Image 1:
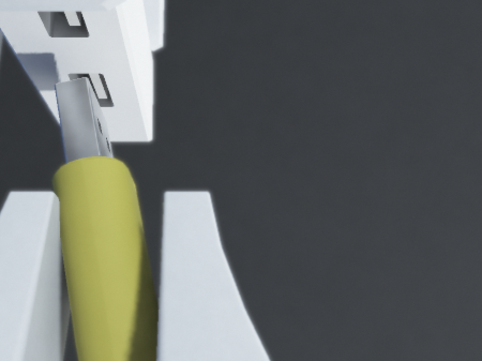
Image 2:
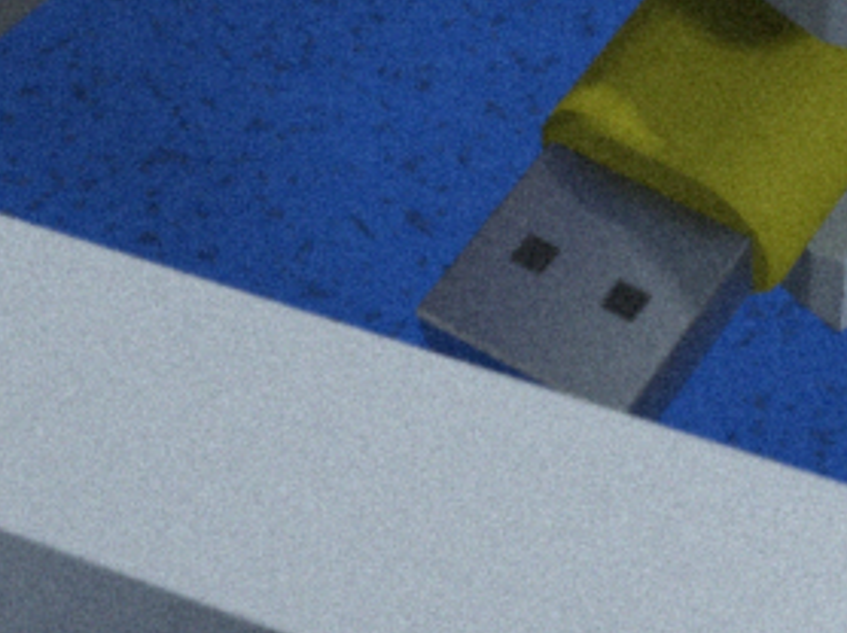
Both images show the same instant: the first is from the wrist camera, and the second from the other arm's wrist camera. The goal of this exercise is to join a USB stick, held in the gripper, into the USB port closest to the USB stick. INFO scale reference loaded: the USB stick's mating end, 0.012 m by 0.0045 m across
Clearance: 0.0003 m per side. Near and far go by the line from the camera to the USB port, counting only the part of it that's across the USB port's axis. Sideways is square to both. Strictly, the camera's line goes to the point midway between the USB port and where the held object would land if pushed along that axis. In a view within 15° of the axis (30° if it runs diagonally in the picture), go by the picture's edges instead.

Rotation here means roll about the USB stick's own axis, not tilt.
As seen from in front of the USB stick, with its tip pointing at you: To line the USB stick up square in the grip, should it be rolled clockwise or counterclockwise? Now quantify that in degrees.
counterclockwise, 4°

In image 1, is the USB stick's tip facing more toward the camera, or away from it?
away

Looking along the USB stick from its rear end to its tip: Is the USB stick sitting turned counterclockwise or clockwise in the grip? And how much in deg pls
counterclockwise, 4°
